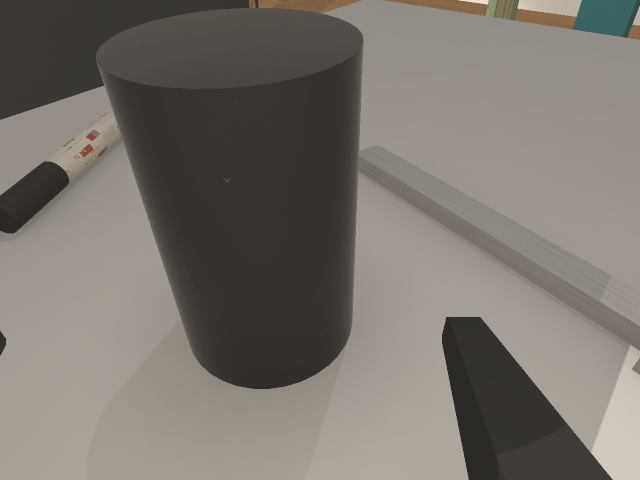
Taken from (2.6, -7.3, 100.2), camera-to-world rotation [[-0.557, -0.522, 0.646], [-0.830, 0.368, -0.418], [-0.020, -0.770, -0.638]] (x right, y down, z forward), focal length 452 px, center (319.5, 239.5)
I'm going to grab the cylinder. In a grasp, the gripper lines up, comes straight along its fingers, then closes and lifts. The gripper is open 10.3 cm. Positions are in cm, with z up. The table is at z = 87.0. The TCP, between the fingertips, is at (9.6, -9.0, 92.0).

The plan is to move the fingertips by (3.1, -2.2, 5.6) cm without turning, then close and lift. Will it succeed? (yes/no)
no

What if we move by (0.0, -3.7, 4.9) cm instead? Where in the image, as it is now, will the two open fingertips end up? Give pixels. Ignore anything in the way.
(93, 88) and (618, 79)

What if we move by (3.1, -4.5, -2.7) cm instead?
(169, 263) and (459, 260)

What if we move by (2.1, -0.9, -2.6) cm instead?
(66, 325) and (402, 323)

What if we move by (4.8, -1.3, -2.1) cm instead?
(58, 261) and (358, 258)
